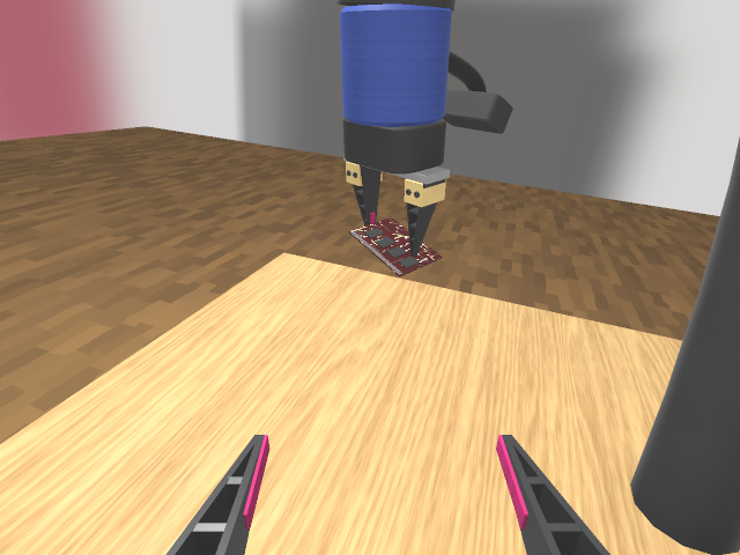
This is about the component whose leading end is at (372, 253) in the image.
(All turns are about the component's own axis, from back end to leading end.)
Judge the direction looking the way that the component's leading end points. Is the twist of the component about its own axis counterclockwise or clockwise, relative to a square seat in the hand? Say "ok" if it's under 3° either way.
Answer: Counterclockwise

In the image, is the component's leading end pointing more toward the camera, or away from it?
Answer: Toward

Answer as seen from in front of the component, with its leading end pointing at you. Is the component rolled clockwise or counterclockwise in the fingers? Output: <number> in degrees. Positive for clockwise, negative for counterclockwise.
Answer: +16

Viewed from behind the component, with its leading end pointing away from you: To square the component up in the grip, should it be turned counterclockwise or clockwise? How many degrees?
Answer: Clockwise, 16°

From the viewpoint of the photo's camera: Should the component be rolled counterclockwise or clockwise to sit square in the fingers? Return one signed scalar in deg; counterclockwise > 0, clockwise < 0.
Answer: +16
